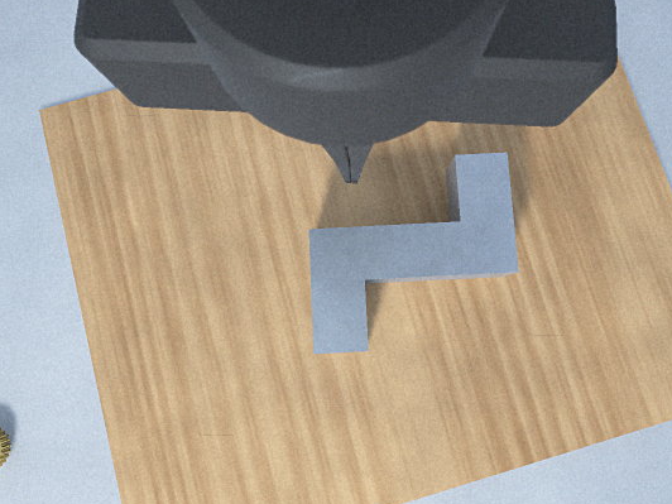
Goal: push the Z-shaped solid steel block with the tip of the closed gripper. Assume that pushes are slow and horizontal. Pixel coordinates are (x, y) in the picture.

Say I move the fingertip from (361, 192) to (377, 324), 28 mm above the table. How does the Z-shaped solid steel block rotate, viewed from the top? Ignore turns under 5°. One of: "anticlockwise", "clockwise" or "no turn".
anticlockwise
